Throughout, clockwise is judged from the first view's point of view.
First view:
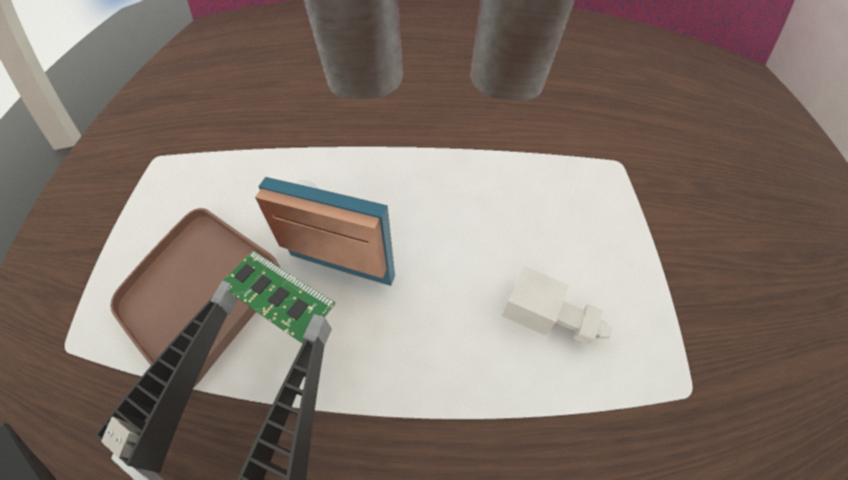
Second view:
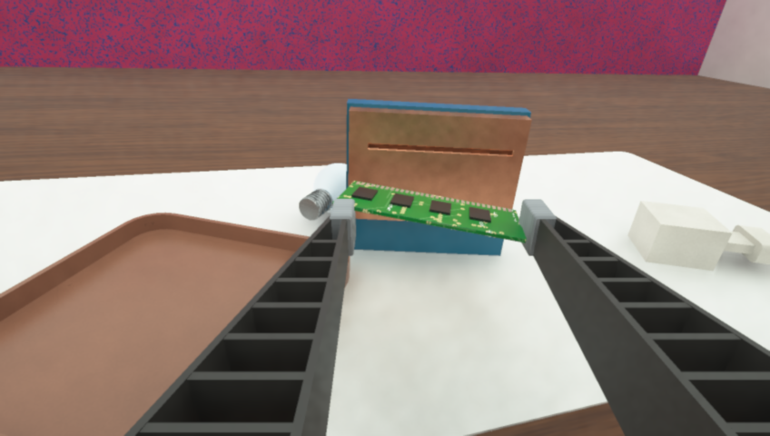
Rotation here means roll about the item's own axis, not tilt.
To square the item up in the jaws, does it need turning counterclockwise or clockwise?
Counterclockwise
